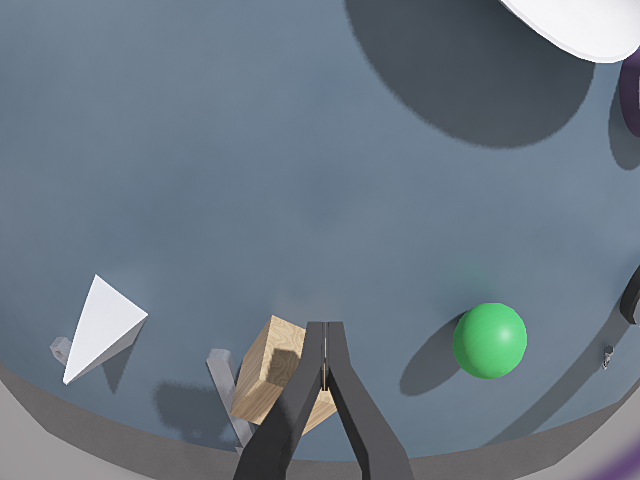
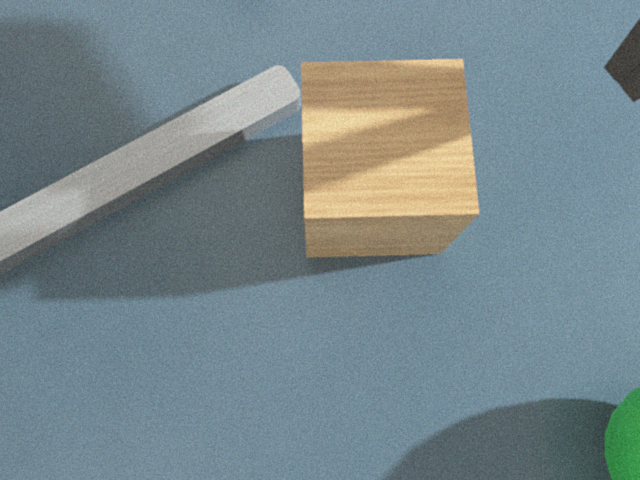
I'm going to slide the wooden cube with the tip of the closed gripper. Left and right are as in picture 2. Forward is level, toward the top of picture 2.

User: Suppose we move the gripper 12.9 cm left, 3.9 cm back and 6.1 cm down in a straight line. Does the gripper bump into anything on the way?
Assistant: Yes
